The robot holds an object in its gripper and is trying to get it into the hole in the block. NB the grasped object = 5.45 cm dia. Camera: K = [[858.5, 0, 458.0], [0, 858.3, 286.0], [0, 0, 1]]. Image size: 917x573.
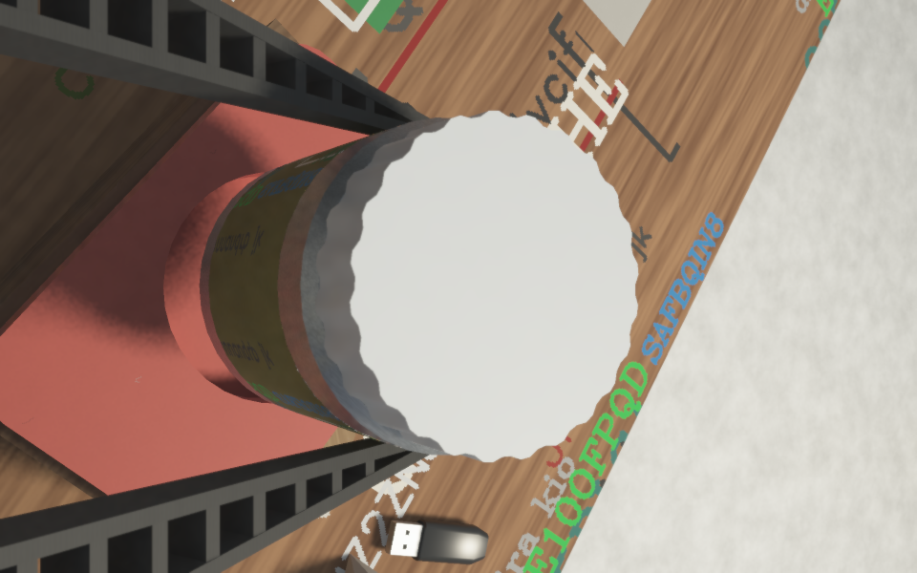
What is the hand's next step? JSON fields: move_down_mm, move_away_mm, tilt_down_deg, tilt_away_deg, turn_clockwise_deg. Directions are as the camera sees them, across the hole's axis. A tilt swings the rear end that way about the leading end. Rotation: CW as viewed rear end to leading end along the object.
{"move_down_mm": 0.3, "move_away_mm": 0.0, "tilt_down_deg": 0, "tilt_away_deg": 0, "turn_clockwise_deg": 0}
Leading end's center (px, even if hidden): (323, 286)
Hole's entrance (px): (282, 287)
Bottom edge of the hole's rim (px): (282, 403)
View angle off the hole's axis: 20°
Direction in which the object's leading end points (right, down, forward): [-0.53, 0.00, 0.85]
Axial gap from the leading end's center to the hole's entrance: 2.47 cm
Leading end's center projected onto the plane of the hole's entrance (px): (282, 286)
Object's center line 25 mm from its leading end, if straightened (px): (374, 286)
